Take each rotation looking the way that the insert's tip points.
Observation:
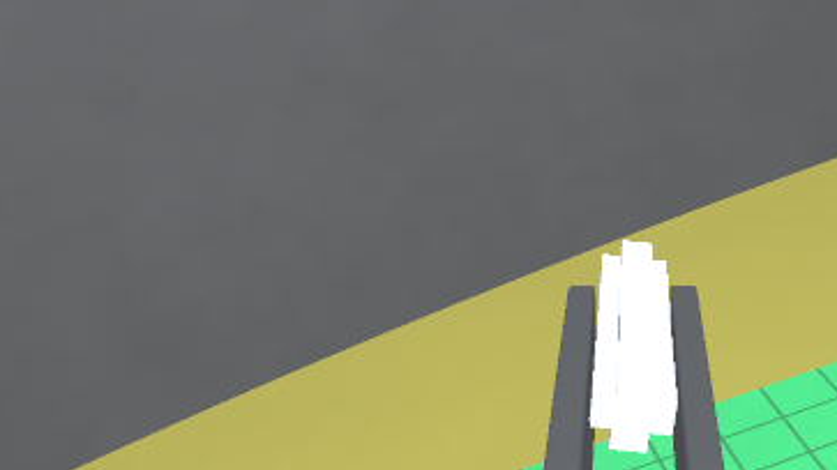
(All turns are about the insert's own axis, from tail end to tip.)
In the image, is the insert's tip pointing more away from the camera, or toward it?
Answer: away
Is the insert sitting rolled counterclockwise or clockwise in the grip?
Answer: clockwise
